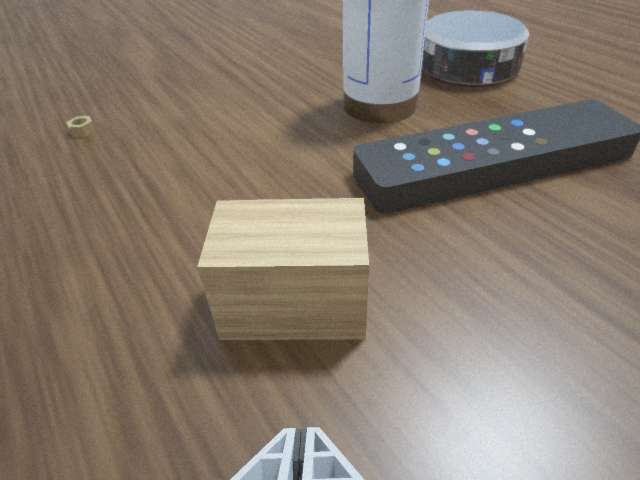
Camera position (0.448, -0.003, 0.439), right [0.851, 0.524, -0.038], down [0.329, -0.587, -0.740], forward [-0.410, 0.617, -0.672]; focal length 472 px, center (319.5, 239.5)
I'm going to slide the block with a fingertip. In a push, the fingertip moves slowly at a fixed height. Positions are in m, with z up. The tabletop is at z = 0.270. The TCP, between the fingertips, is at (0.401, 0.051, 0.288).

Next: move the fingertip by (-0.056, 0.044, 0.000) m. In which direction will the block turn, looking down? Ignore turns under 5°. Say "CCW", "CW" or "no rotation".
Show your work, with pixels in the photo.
The push goes from (301, 438) to (248, 286).
In the photo, it goes mostly up.
The center of mass is at (291, 269). Projected to the push's height, it's at (291, 276).
The push's line passes left of the center of mass.
Pushing up, left of the center of mass, turns it clockwise.
Answer: CW

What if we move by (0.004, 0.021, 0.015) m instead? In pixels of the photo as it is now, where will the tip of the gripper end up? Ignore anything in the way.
(343, 368)

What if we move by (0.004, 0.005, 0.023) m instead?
(318, 395)
